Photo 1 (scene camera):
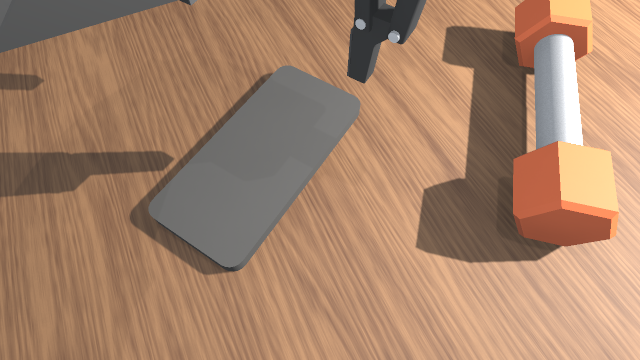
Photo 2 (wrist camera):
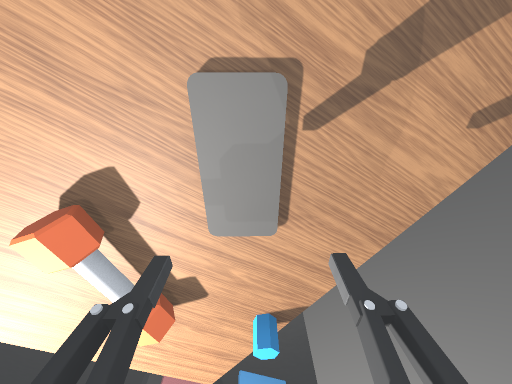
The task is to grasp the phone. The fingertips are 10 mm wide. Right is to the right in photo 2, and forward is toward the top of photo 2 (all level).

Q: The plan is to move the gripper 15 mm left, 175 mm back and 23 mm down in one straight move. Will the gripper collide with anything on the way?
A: No

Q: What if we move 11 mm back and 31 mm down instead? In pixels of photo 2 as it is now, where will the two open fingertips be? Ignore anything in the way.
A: (188, 240) and (314, 238)

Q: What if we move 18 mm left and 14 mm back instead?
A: (149, 274) and (300, 272)

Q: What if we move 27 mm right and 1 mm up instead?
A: (212, 261) and (371, 259)

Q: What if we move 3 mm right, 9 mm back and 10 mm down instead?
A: (183, 258) and (326, 256)

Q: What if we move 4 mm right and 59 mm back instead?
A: (192, 312) and (320, 310)

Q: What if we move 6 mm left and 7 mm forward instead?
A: (158, 252) and (321, 250)

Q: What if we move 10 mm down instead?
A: (176, 249) and (324, 247)
